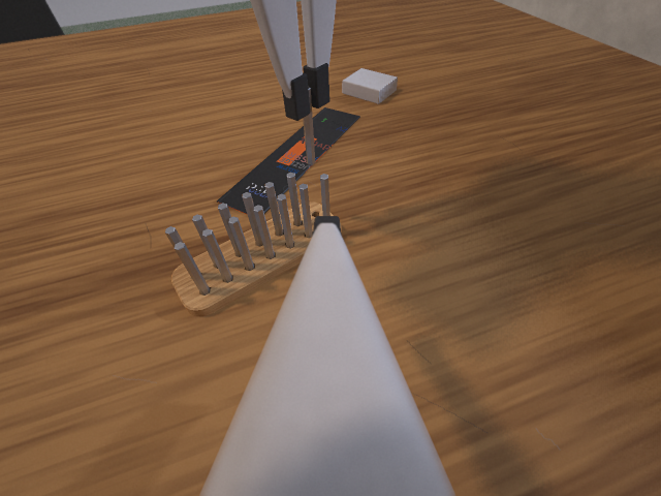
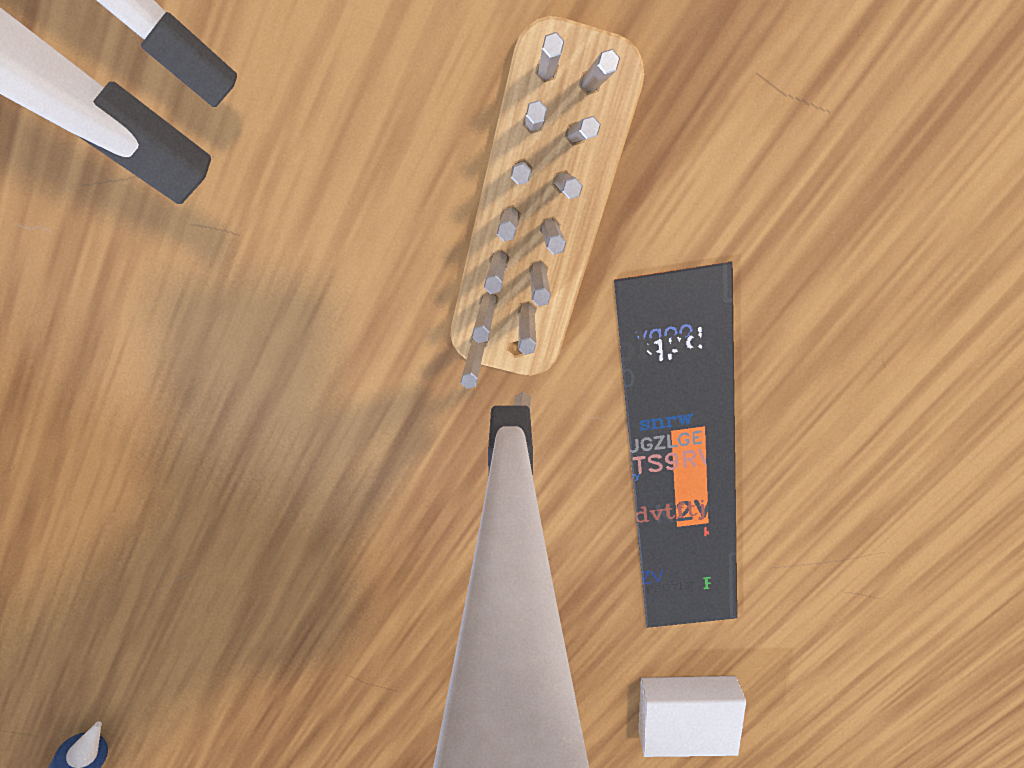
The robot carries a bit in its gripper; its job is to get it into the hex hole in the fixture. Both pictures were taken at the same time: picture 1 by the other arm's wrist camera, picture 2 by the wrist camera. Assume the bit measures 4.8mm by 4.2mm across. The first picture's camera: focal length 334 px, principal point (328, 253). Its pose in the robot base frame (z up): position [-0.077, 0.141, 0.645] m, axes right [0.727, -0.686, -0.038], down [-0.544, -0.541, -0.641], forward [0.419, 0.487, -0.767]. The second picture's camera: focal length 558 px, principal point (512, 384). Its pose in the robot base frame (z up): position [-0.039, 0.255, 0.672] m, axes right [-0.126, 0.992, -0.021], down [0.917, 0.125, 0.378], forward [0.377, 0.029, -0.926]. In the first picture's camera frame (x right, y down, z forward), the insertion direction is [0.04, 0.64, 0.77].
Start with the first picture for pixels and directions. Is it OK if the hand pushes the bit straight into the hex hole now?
Not yet. Tilt the bit's tail end 3 degrees away from the camera, pivoting on its tip. Turn it 15 degrees clockwise, as seen from its tail end. Shift the bit 3.4 mm toward the camera. Then push it straight in.
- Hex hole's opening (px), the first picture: (315, 213)
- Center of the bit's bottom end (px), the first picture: (311, 163)
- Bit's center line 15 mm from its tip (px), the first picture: (309, 138)
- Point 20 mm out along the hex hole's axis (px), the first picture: (313, 188)
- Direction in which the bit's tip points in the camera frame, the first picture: [0.02, 0.60, 0.80]
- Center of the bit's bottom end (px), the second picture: (523, 399)
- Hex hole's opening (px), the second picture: (516, 348)
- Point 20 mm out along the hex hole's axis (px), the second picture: (515, 371)
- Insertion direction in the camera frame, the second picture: [0.02, -0.38, 0.93]
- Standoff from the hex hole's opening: 34.5 mm
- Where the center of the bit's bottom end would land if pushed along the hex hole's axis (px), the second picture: (523, 356)
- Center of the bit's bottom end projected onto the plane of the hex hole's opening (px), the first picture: (315, 209)

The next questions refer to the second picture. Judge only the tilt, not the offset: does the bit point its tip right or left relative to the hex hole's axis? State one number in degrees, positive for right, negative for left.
3
